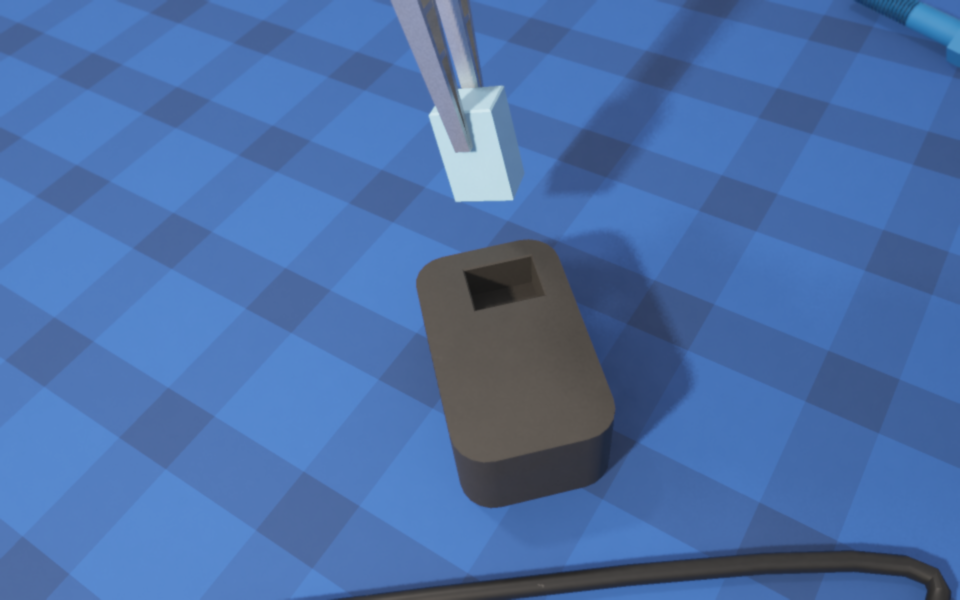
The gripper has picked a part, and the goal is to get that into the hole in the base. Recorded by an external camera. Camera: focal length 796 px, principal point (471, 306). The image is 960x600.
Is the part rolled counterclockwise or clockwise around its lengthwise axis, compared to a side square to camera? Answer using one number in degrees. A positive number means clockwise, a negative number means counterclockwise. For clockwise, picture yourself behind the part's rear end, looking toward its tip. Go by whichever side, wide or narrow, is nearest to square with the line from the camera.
25
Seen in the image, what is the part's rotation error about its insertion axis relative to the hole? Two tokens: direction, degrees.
clockwise 28
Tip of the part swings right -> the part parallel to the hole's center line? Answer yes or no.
No
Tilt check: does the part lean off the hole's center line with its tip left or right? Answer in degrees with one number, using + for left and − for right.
-9
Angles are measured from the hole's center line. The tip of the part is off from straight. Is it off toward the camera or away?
toward
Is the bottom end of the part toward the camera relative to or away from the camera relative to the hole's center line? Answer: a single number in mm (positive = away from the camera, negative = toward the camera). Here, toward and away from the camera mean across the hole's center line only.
32.4
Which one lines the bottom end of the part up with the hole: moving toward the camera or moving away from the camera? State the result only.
Toward
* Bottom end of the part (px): (490, 188)
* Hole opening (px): (503, 281)
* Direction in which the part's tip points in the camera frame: [0.24, 0.72, 0.65]
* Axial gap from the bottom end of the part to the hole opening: 3.9 mm
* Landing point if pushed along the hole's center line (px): (491, 198)
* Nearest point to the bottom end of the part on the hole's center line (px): (503, 272)
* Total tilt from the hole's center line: 14°
